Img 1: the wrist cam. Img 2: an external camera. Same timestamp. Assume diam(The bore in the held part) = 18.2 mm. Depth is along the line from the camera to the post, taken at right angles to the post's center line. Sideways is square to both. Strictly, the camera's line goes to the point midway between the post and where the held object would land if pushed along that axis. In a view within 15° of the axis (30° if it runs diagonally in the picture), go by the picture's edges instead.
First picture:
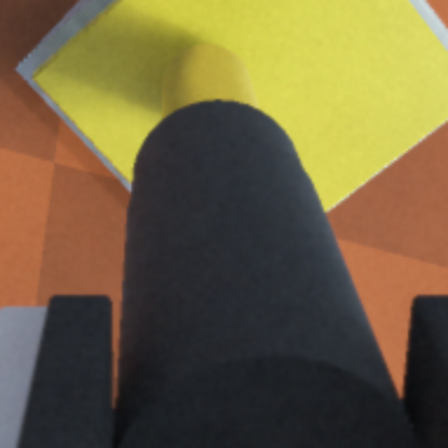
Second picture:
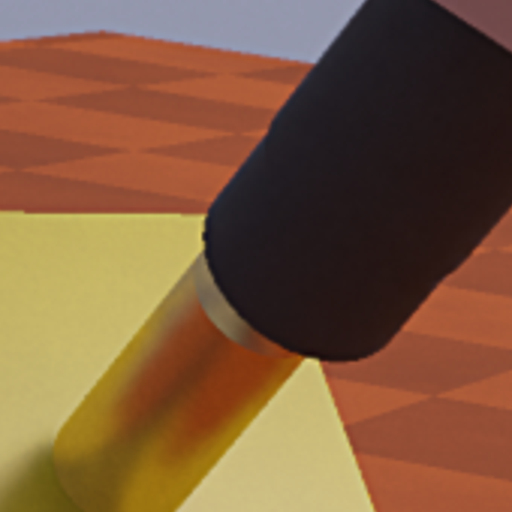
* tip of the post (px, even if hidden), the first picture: [216, 157]
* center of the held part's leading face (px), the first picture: [216, 181]
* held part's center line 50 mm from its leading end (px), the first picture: [243, 347]
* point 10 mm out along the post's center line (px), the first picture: [219, 180]
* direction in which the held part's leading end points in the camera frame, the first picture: [-0.01, -0.38, 0.92]
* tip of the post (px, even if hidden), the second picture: [268, 286]
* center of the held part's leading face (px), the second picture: [302, 270]
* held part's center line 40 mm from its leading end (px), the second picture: [472, 63]
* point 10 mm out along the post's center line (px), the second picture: [308, 237]
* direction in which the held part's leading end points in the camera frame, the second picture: [-0.53, 0.58, 0.62]
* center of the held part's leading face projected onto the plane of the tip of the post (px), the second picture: [281, 296]
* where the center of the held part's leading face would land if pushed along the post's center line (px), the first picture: [214, 168]
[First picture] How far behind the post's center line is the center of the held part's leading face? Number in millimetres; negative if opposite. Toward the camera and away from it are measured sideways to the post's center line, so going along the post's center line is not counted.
+1.8
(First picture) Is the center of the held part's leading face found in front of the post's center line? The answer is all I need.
no
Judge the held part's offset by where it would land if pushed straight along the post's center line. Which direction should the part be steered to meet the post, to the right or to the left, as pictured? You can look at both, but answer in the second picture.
It should be steered to the left.
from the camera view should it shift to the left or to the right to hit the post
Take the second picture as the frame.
to the left
